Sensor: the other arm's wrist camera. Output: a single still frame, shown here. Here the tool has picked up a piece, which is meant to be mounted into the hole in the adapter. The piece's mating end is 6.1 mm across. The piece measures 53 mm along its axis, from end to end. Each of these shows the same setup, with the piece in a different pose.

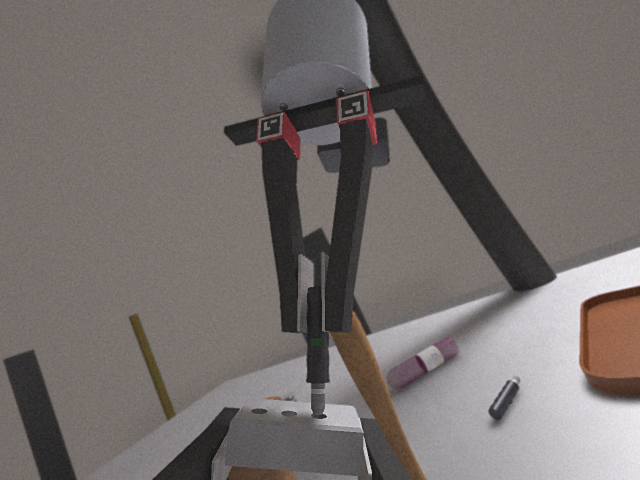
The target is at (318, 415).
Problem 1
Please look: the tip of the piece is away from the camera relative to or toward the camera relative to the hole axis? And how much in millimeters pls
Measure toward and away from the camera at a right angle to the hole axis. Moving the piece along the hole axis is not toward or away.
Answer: Toward, 0.1 mm
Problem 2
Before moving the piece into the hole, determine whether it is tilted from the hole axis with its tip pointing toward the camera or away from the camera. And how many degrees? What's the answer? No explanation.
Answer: Toward, 6°
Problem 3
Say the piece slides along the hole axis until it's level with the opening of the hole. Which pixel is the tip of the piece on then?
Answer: (317, 415)

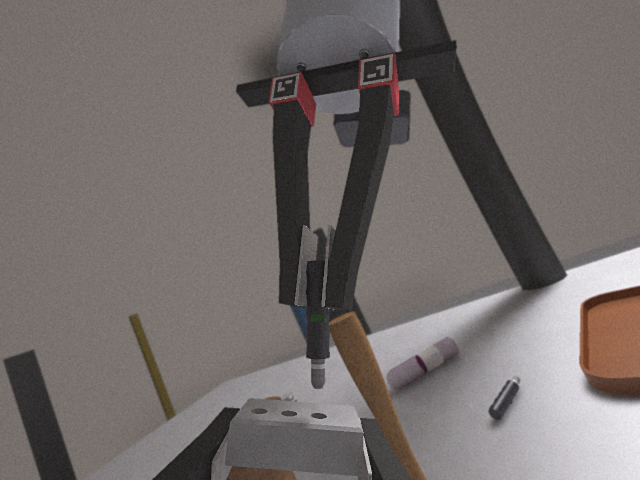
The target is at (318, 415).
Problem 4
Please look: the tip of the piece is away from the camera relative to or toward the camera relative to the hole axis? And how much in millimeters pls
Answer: Toward, 3.6 mm
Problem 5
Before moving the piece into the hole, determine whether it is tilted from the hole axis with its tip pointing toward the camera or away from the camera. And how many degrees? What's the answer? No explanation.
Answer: Away, 1°
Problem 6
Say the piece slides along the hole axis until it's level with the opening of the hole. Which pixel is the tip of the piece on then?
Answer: (316, 418)

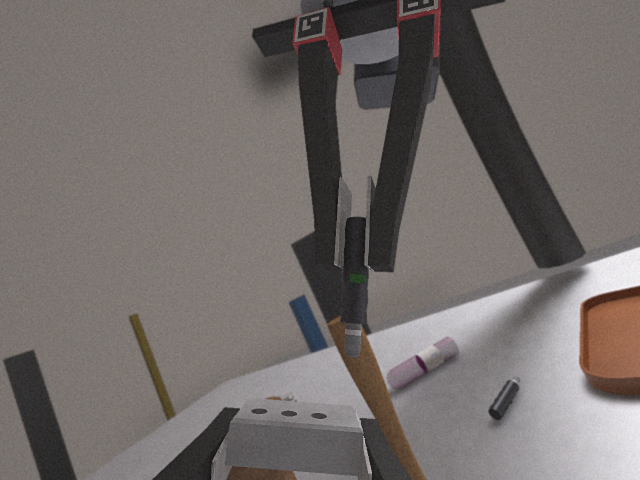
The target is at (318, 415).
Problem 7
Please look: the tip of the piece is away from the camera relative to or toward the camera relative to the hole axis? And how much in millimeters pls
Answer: Toward, 20.5 mm
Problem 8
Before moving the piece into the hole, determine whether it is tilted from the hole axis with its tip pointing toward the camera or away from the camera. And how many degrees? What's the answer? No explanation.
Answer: 0°
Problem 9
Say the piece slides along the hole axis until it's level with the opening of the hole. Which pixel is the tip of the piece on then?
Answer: (348, 439)
